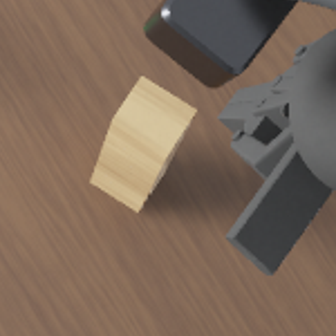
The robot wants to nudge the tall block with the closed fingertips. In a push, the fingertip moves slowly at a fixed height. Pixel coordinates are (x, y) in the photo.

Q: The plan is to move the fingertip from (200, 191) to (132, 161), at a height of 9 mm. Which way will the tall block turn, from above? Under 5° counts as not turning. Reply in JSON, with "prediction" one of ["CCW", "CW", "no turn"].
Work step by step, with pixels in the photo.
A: In the photo, it goes mostly left.
The center of mass is at (139, 148). Projected to the push's height, it's at (128, 173).
The push's line passes above the center of mass.
Pushing left, above the center of mass, turns it counterclockwise.
Answer: {"prediction": "CCW"}
